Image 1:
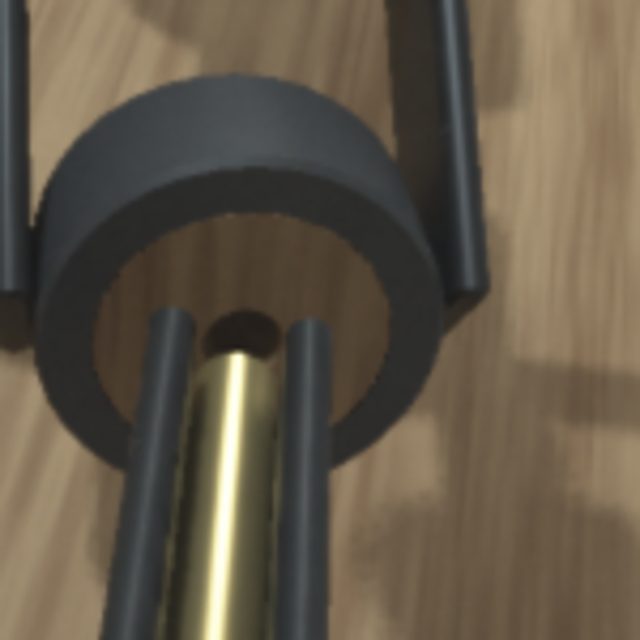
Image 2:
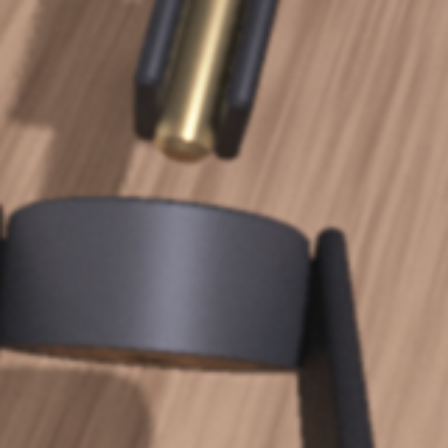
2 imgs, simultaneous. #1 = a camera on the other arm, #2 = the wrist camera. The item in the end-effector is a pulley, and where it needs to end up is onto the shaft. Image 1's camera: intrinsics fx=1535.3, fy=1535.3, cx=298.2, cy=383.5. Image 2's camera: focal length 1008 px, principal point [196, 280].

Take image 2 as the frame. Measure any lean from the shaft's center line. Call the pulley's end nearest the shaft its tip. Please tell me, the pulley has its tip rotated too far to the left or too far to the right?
Too far to the left.
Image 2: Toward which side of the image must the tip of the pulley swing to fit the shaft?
Right
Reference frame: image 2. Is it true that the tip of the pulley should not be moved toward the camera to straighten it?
Yes
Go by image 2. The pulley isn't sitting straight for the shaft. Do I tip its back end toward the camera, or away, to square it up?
Toward
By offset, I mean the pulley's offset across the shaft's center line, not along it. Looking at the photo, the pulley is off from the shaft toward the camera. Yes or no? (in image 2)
No
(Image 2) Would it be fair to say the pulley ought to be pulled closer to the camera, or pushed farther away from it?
pulled
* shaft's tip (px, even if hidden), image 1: [237, 378]
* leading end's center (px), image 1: [243, 343]
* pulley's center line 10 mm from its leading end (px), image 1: [232, 288]
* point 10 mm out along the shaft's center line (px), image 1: [242, 313]
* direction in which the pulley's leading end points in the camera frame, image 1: [0.14, 0.60, -0.79]
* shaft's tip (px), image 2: [180, 156]
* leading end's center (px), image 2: [160, 230]
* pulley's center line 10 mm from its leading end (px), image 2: [154, 301]
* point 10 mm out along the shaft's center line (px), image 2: [162, 224]
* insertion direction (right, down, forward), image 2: [0.23, -0.95, 0.21]
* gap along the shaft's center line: 10 mm
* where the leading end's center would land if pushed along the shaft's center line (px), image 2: [177, 163]
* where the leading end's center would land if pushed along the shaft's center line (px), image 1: [237, 407]
